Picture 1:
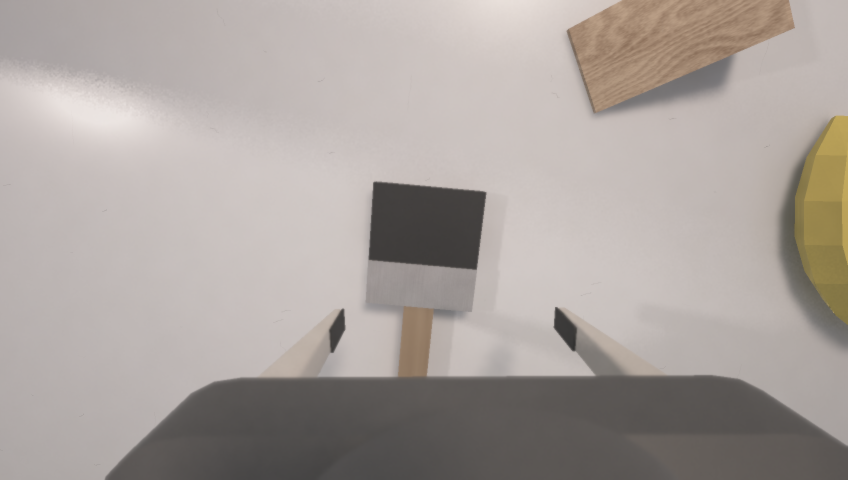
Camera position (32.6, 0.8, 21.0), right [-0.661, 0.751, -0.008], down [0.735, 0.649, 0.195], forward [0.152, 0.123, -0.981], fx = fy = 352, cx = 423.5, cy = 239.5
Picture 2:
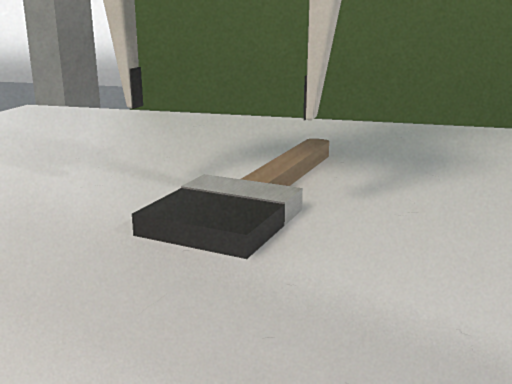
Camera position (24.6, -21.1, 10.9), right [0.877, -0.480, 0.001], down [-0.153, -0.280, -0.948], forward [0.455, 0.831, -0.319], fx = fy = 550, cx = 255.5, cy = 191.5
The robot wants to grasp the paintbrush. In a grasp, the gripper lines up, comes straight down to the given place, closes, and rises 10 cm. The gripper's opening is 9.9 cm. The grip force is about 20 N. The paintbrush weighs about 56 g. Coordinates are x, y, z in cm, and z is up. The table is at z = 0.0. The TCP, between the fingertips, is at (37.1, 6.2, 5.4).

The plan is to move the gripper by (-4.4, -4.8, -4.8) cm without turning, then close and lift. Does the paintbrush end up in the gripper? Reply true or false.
false

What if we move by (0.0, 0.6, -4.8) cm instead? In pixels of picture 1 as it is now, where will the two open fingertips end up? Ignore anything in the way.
(370, 292) and (533, 291)
